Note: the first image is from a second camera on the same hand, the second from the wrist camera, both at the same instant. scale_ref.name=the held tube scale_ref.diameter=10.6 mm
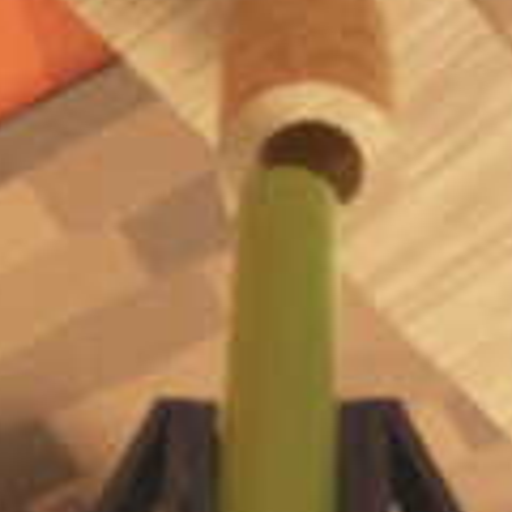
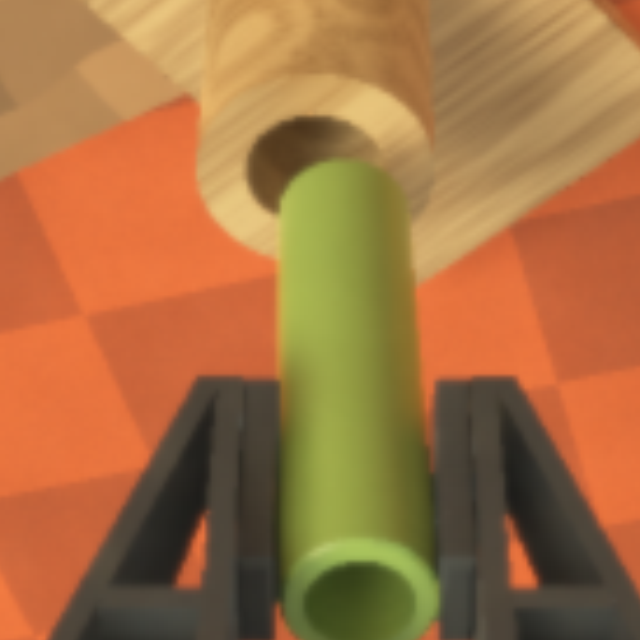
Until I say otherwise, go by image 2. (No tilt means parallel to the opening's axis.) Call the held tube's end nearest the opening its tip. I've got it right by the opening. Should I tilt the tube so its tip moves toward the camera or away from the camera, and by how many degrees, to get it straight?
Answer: Tip toward the camera, 7°
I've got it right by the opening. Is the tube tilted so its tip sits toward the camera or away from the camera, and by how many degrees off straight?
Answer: Tip away from the camera, 7°
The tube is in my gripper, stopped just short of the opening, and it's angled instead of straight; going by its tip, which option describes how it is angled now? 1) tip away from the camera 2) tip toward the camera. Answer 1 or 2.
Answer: 1
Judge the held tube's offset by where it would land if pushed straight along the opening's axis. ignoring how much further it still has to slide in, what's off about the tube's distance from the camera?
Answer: it's too close
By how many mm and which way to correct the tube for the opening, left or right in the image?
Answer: 2 mm left
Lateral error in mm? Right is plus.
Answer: 2 mm
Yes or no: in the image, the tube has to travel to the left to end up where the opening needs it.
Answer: Yes
